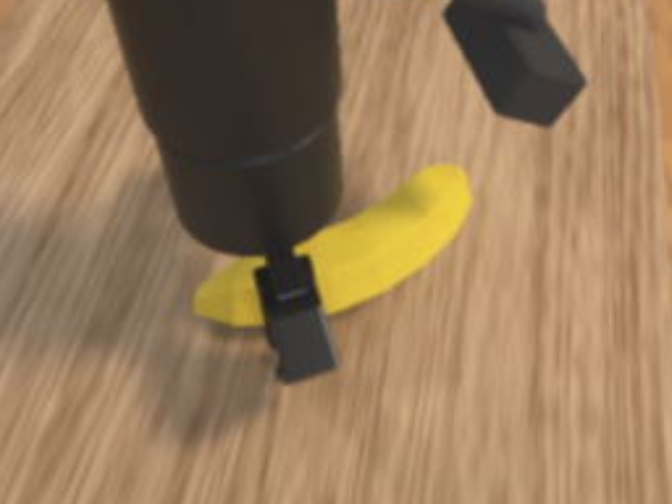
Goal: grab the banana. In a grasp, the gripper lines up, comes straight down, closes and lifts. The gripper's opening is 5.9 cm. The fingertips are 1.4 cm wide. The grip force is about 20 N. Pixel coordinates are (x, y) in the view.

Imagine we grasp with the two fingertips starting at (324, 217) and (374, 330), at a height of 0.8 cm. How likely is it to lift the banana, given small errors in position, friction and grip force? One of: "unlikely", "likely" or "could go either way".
likely
